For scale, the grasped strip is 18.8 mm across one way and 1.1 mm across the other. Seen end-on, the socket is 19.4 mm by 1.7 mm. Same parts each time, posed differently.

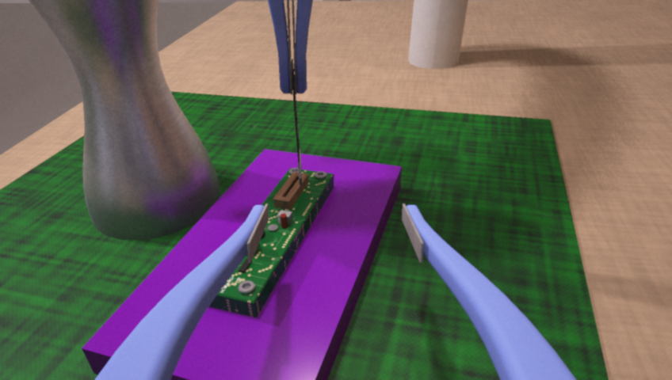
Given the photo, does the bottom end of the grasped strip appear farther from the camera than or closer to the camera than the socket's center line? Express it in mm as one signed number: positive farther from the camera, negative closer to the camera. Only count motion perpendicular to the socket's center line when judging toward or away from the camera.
2

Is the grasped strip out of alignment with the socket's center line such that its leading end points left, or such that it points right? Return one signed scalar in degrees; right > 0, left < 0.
-1

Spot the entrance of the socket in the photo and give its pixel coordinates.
(291,185)

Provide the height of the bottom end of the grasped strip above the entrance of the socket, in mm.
4

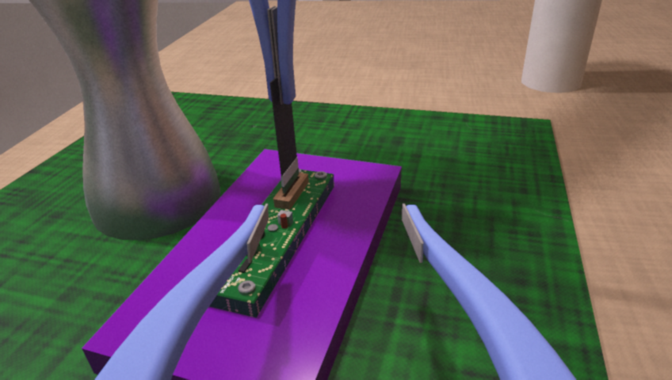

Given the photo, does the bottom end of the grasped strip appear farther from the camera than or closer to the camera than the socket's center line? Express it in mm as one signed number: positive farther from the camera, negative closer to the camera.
0

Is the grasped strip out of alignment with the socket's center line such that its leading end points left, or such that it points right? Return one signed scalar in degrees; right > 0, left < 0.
0

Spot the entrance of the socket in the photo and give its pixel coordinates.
(291,185)

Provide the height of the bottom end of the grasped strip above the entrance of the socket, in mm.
1

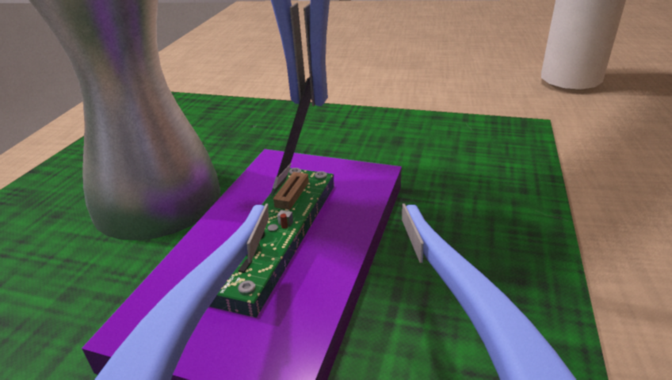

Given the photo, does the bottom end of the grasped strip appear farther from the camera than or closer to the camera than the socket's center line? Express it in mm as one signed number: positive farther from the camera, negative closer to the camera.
-13

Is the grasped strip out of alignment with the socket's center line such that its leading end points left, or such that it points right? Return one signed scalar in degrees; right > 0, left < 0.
-21

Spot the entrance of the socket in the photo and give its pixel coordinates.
(291,185)

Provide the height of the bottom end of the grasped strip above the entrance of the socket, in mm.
8

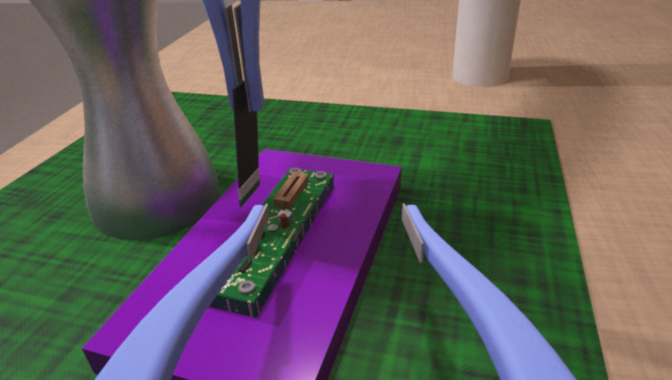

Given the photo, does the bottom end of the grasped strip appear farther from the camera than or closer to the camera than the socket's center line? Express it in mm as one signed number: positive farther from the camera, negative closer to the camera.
-15

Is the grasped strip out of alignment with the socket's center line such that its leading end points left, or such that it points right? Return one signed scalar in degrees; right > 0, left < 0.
-5

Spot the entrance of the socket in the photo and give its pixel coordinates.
(291,185)

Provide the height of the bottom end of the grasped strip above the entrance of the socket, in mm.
7

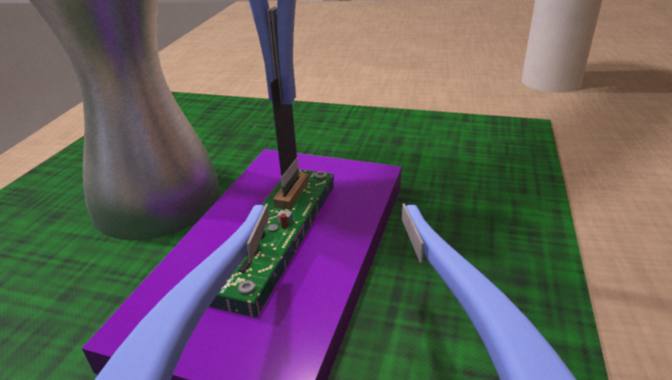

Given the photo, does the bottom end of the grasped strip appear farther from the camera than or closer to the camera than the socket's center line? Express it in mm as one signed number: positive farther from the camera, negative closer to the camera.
0

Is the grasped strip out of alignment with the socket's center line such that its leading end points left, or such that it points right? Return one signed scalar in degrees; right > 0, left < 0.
0

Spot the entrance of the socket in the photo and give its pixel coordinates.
(291,185)

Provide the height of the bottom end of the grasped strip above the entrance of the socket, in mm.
1

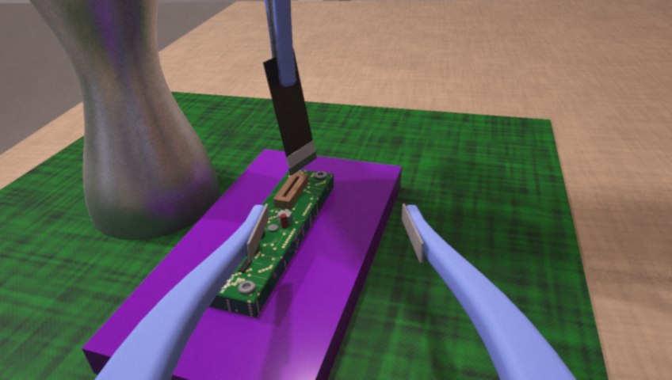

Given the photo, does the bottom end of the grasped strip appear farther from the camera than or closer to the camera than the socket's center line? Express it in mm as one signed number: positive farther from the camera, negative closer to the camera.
3

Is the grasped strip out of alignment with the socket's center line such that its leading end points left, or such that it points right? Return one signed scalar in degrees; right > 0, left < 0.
7

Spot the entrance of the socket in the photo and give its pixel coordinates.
(291,185)

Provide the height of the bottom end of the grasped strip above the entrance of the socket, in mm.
9

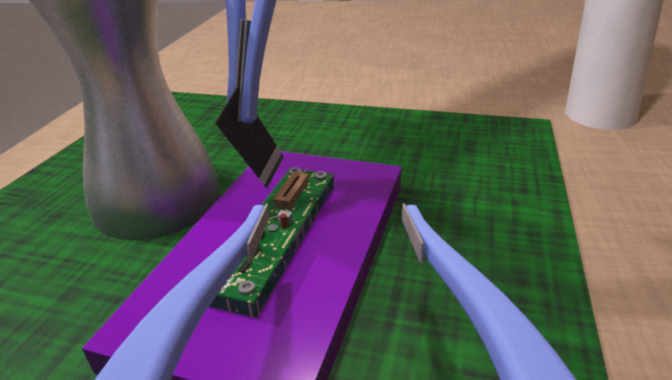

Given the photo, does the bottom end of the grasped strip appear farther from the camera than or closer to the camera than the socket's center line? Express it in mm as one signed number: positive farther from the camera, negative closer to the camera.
4

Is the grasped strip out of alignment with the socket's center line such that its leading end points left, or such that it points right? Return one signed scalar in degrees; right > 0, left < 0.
16

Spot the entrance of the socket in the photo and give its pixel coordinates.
(291,185)

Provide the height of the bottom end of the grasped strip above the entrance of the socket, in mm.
7

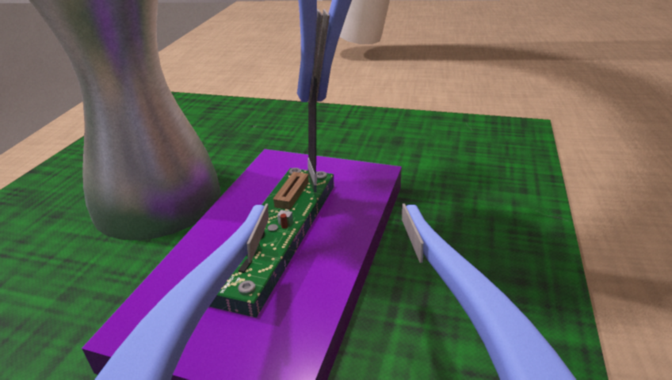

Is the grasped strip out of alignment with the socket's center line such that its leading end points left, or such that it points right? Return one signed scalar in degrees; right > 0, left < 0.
-4

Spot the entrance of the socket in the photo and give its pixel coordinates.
(291,185)

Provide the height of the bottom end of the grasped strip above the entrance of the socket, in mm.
1
